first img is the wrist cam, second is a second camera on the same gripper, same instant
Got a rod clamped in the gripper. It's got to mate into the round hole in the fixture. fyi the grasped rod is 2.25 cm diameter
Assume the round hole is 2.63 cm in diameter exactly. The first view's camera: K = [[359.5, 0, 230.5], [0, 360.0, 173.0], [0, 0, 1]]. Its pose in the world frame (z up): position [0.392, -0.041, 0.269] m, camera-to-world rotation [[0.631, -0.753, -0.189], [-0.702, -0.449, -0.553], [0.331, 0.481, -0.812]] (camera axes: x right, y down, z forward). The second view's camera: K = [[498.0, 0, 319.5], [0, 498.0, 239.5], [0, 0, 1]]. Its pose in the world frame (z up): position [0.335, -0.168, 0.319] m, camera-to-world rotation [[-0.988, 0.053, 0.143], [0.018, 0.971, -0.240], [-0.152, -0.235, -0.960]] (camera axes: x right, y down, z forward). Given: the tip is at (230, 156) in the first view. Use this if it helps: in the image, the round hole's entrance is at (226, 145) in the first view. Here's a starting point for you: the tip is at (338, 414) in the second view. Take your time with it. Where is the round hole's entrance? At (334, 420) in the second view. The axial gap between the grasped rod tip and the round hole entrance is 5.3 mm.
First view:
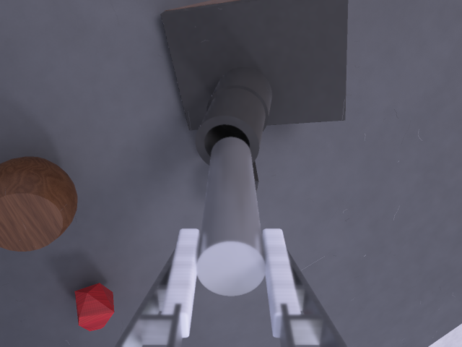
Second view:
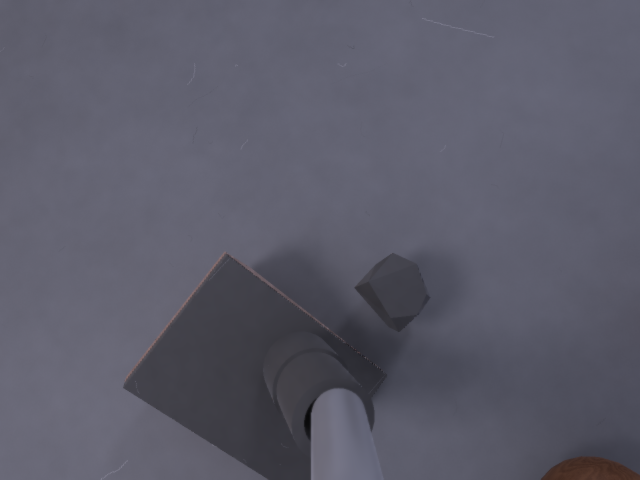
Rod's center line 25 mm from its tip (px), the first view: (230, 175)
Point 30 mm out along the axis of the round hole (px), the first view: (216, 175)
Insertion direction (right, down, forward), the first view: [0.16, -0.57, 0.81]
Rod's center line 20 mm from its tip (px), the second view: (341, 436)
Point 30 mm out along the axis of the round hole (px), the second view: (356, 454)
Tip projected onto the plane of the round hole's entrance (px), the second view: (335, 409)
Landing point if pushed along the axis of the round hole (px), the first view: (232, 151)
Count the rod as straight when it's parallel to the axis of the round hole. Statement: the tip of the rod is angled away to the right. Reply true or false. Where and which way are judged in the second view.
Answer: true
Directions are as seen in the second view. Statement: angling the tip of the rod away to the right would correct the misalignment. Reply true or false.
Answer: false
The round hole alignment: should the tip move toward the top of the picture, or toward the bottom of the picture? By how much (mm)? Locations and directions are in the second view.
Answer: Down, 5 mm
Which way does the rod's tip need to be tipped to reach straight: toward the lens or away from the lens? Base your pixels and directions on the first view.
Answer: Toward the lens, by 11.7°.
